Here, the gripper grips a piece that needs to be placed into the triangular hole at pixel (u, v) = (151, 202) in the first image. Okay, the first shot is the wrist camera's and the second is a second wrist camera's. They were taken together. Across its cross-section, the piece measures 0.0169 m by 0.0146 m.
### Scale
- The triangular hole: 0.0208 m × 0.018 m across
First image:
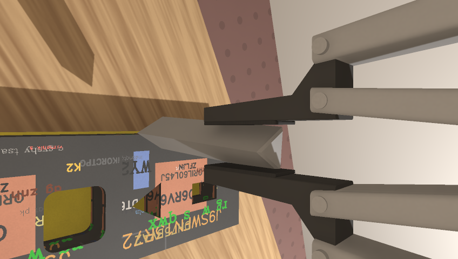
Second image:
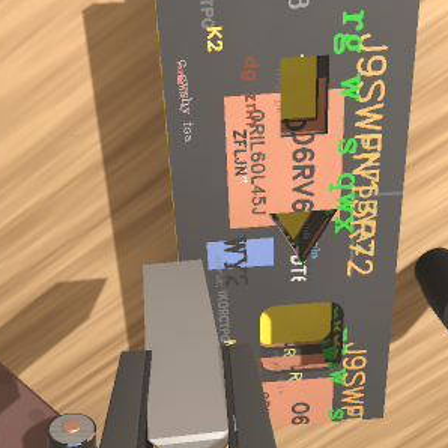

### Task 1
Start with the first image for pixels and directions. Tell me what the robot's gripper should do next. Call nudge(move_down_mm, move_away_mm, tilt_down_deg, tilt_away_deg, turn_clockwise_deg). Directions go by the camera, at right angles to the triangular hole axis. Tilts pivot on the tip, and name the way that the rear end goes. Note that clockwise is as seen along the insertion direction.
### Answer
nudge(36.4, 17.0, -3, -2, 0)

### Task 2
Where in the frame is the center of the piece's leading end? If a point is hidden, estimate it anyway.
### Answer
[153, 132]

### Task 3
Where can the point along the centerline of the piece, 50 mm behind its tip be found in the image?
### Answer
[223, 143]

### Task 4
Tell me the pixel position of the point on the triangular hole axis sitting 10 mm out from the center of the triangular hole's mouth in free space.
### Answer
[162, 205]

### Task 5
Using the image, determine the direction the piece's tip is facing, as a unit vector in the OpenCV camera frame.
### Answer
[-0.74, -0.08, 0.67]

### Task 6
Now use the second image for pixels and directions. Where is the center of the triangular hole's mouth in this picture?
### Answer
[302, 229]

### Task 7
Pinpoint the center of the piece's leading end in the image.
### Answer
[173, 275]

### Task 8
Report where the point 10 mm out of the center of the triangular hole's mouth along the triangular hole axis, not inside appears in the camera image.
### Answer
[308, 244]

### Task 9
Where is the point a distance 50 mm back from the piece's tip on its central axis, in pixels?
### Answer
[185, 378]

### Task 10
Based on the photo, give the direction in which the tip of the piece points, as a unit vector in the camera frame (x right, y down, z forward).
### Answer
[-0.09, -0.45, 0.89]

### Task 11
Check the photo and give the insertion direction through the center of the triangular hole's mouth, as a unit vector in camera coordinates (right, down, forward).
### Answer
[-0.03, -0.47, 0.88]

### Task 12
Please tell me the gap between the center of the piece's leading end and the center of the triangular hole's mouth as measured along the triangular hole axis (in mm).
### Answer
10.9 mm

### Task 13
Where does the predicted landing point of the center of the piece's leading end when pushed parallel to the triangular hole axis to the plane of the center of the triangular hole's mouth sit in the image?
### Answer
[173, 258]

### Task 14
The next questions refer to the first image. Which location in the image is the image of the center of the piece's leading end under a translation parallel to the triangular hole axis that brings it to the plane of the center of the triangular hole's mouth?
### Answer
[141, 131]
